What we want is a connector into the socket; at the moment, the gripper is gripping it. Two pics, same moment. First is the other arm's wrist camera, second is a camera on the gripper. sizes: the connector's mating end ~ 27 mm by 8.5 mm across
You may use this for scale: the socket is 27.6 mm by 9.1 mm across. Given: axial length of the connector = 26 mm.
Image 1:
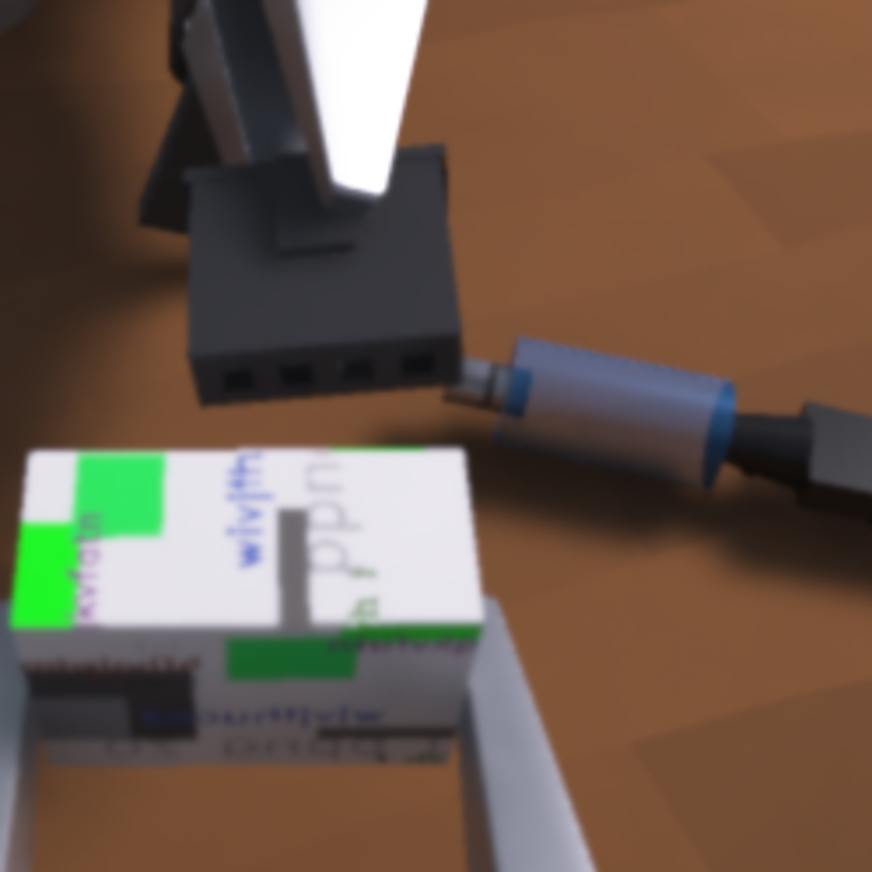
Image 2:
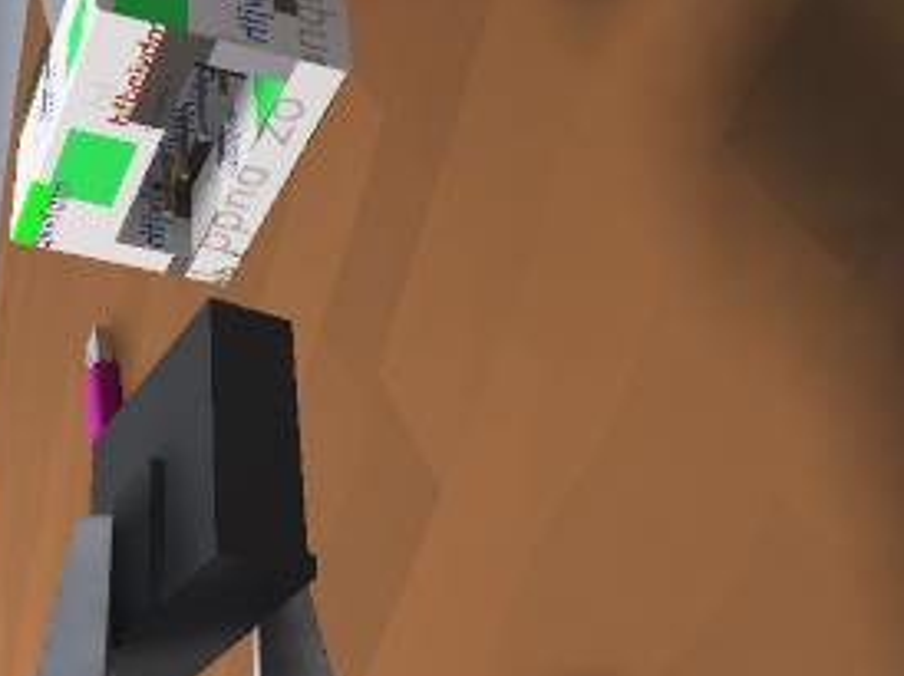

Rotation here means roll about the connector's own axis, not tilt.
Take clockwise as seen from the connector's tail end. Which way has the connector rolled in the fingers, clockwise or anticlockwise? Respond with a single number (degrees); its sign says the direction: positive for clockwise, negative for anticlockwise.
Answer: 26
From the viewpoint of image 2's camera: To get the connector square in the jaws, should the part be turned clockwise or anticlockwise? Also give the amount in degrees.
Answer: 26° anticlockwise
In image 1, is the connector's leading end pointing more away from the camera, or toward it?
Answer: Toward
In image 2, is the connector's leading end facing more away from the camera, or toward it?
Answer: Away
